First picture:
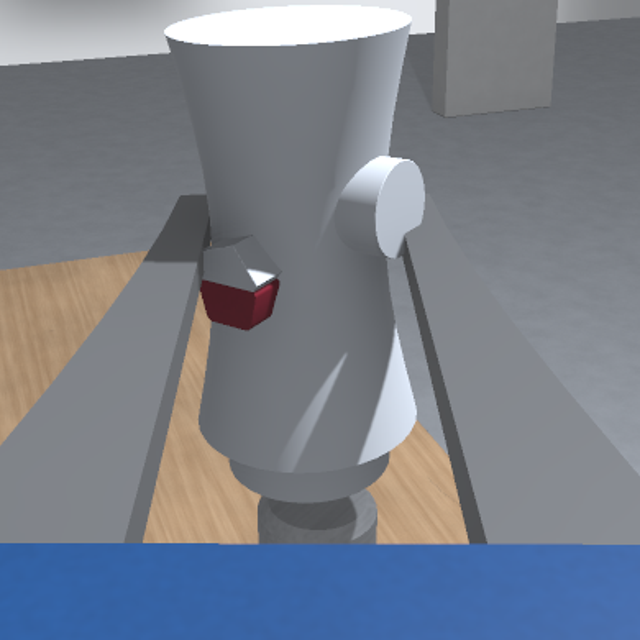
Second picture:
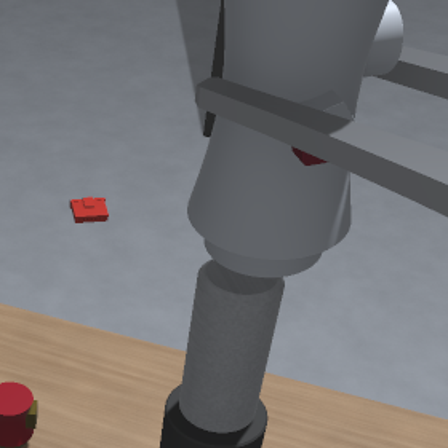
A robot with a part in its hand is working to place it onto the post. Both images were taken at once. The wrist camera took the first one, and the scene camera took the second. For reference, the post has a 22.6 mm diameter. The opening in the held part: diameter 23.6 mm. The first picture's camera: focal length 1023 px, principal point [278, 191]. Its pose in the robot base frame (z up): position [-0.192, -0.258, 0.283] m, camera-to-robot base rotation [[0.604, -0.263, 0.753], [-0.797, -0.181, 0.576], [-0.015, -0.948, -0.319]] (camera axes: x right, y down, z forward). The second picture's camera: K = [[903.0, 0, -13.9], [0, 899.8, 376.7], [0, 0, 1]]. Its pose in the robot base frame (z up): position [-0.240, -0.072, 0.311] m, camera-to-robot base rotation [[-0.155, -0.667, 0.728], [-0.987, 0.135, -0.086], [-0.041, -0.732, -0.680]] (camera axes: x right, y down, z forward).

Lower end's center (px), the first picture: [309, 456]
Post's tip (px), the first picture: [317, 498]
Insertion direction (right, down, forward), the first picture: [0.02, 0.95, 0.32]
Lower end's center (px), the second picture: [262, 243]
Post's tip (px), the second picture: [241, 273]
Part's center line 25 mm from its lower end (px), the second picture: [277, 155]
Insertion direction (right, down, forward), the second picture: [0.04, 0.73, 0.68]
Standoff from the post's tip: 12.5 mm
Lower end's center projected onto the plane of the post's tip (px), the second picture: [254, 283]
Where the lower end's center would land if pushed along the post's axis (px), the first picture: [309, 514]

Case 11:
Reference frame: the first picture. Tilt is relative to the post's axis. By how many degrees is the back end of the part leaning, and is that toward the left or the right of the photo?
2°, toward the left.

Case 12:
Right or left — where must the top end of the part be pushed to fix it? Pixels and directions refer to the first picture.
It must be pushed to the right.

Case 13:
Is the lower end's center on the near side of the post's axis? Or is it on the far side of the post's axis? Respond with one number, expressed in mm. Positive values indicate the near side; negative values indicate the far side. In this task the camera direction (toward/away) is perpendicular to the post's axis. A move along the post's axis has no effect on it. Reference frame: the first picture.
4.8

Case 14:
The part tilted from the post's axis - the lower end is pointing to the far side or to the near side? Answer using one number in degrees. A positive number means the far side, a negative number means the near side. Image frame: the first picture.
0
